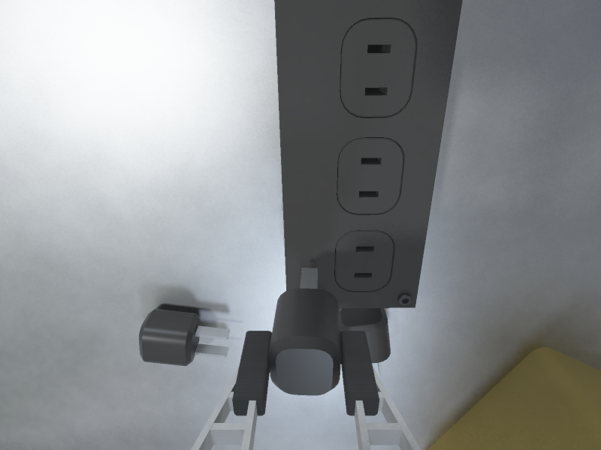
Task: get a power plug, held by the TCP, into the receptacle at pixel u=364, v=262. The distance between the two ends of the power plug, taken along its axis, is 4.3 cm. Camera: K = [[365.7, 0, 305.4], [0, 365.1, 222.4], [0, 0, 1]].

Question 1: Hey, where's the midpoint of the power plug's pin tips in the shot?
(309, 281)
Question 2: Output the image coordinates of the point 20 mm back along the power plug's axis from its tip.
(307, 317)
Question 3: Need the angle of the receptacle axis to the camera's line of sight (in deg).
33°
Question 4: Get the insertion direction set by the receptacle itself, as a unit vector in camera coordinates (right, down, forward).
[0.00, -0.44, 0.90]
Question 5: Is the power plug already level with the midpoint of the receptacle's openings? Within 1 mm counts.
No
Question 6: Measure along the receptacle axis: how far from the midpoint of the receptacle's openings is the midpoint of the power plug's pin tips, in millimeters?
6.6 mm
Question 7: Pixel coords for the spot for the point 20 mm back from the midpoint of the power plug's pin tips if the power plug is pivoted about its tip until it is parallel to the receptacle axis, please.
(310, 315)
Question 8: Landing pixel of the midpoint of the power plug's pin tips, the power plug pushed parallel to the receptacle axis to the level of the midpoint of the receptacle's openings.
(309, 272)
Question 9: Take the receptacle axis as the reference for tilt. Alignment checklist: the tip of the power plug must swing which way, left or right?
left
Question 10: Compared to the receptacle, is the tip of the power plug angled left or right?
Right.
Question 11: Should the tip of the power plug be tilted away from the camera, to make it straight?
Yes
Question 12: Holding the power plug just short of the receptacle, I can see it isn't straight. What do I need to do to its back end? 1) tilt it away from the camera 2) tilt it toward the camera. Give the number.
2
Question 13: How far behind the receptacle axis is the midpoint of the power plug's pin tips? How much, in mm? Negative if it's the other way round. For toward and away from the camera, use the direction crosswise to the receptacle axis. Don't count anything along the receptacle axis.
1.5
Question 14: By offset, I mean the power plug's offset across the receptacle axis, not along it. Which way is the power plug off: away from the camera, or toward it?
away
